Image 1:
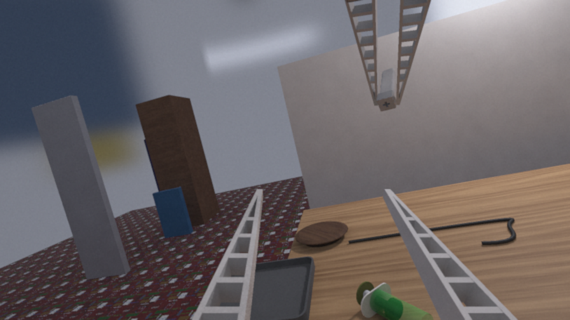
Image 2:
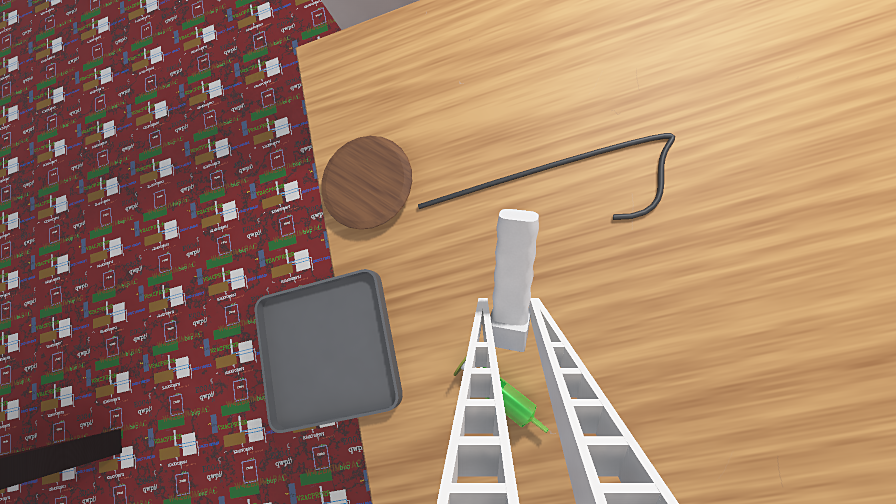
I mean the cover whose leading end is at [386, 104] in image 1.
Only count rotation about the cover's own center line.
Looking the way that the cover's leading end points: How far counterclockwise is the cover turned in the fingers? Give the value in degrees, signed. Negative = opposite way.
-16
